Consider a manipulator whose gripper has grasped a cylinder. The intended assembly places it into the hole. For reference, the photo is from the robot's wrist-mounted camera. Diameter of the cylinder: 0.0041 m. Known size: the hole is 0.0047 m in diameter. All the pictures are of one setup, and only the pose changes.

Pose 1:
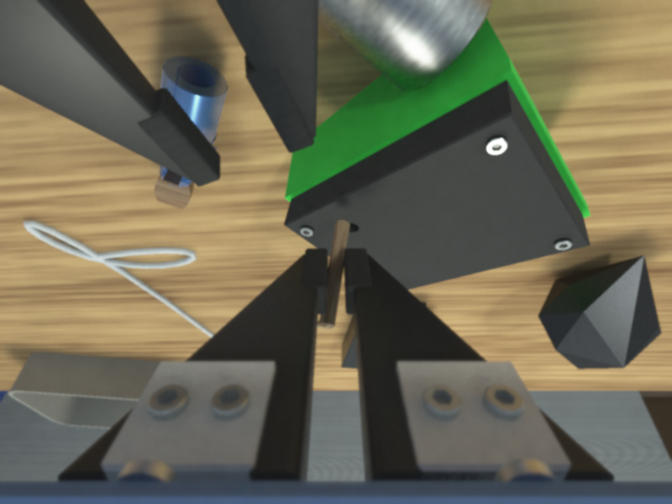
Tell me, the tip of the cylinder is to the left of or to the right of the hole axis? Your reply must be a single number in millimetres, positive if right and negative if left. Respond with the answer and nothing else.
-2.7

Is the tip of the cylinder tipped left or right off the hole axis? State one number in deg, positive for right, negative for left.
-1.0

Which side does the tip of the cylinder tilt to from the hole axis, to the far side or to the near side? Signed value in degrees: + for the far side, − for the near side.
-7.2
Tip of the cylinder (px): (343,222)
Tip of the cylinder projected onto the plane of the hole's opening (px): (345,209)

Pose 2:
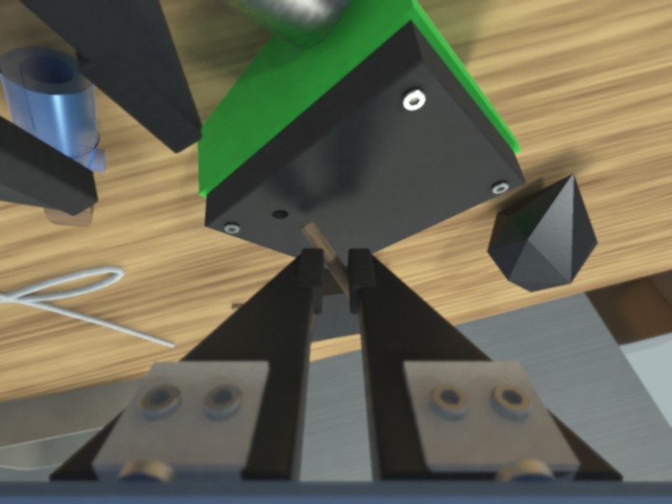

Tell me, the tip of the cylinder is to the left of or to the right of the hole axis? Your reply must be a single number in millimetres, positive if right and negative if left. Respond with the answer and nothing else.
7.2

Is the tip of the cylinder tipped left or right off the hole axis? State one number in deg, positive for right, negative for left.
-30.1

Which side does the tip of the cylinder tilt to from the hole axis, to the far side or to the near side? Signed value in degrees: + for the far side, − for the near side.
-10.9
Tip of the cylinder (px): (306,224)
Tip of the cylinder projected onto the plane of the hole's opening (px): (306,213)

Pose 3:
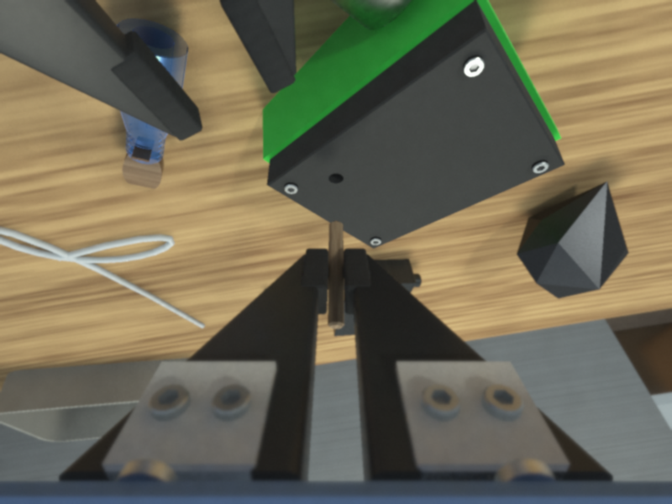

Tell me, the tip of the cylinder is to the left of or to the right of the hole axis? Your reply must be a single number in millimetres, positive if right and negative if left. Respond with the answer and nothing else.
0.0

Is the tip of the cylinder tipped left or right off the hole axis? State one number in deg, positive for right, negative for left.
0.0

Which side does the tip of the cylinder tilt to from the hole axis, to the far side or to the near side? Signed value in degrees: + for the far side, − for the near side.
0.0
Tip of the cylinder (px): (335,223)
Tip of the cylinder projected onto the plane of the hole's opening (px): (335,178)

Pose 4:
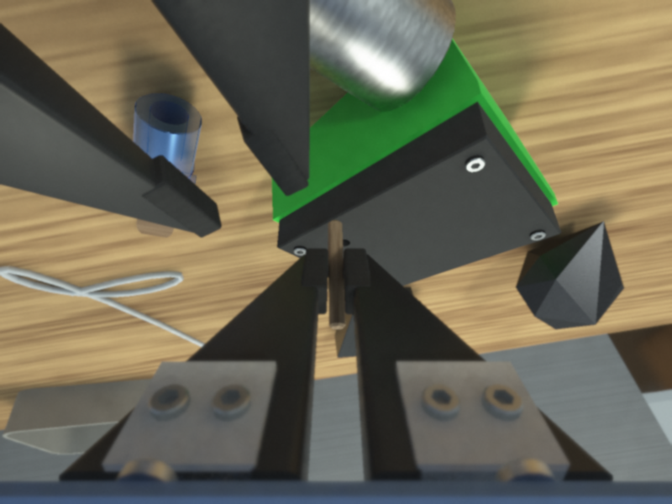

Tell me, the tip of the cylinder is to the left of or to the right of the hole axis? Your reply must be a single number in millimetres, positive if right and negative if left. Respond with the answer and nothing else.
-2.4

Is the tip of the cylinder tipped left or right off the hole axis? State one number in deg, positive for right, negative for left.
-1.2

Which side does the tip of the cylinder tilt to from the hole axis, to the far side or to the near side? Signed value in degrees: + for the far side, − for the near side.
-1.3
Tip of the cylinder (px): (334,222)
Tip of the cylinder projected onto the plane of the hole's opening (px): (334,216)

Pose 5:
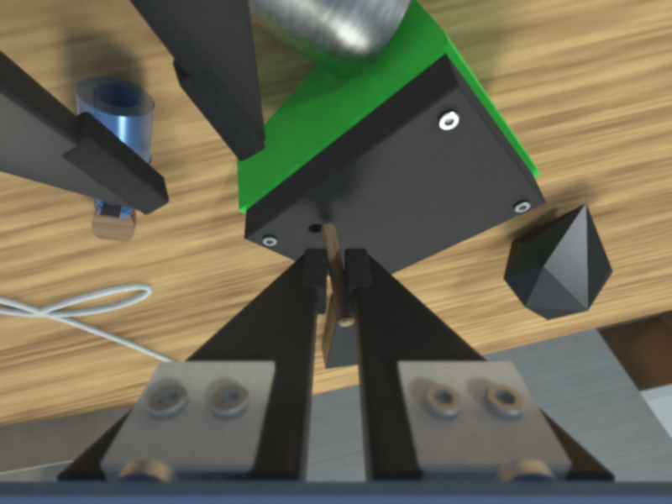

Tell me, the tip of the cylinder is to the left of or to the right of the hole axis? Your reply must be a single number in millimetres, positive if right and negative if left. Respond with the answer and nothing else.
3.6

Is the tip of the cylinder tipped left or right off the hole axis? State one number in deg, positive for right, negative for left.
-5.3

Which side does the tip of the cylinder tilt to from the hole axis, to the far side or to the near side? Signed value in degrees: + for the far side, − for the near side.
2.9
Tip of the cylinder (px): (327,226)
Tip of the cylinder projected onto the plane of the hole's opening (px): (327,221)

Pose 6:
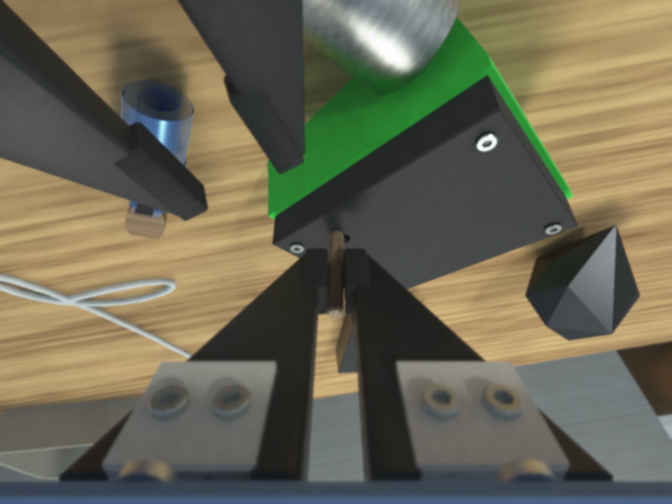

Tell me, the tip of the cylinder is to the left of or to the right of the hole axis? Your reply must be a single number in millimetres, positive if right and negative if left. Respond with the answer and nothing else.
-1.8

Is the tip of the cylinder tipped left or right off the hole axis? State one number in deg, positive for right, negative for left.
0.7

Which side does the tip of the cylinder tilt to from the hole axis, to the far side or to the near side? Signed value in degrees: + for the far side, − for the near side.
18.4
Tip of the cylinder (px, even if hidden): (336,235)
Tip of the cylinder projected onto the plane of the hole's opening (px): (336,233)

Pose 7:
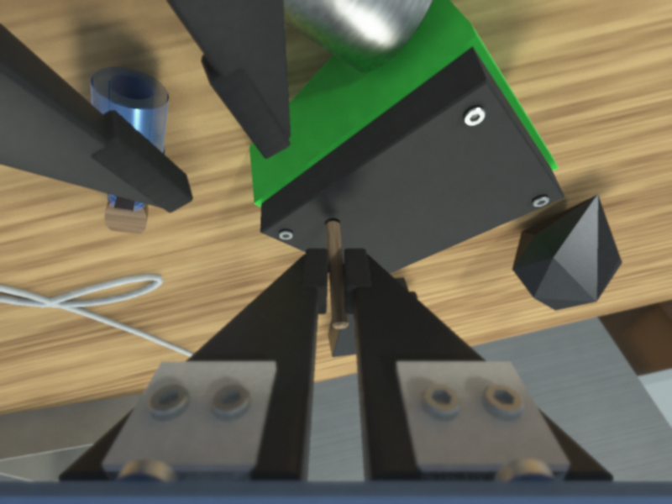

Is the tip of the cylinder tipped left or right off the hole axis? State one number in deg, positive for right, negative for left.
0.1

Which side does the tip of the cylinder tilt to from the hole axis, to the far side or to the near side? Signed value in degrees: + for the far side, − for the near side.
-0.6
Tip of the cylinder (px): (332,223)
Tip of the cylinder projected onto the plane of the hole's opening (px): (332,216)

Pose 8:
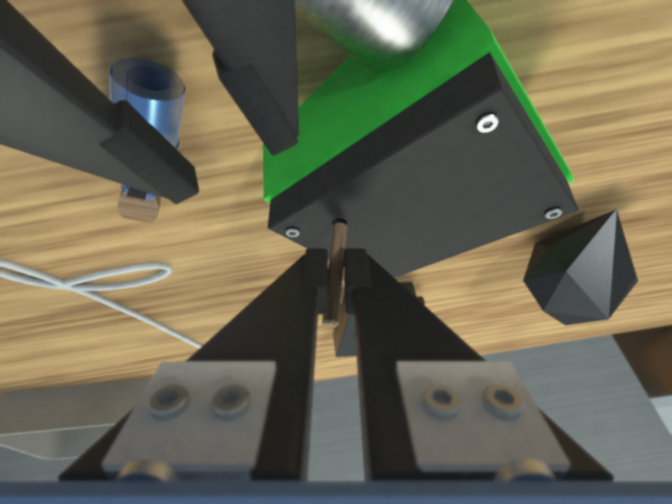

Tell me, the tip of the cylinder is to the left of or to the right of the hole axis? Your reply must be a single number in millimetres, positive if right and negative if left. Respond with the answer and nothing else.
0.3

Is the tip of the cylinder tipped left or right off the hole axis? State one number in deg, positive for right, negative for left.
5.1

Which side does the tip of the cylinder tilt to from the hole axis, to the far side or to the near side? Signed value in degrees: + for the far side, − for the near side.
3.3
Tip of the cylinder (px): (340,225)
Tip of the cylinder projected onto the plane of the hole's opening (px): (340,218)
